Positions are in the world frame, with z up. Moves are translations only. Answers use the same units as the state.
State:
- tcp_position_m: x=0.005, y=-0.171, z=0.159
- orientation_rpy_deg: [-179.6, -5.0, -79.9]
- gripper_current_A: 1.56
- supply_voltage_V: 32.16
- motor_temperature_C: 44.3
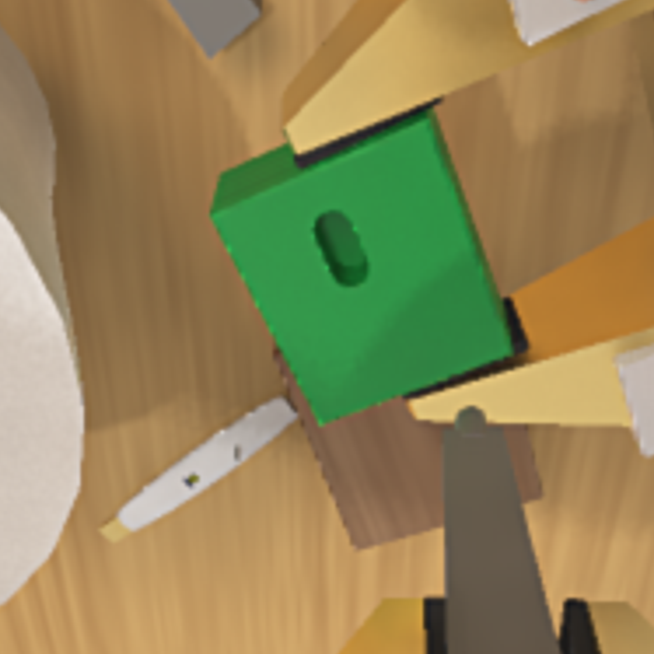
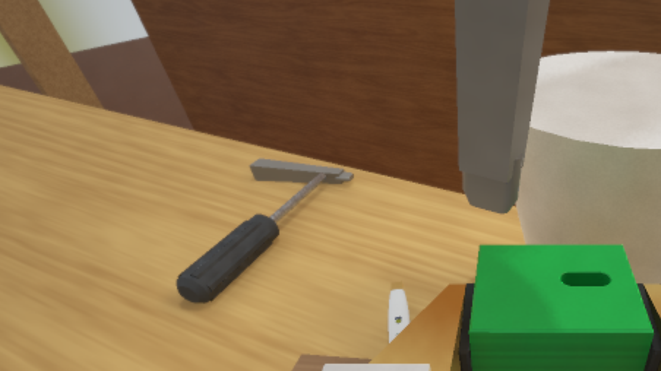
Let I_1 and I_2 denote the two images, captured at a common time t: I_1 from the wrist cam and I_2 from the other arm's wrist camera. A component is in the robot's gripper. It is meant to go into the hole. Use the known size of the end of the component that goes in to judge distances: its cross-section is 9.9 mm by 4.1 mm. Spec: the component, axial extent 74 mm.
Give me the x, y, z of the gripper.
x=0.005, y=-0.171, z=0.159
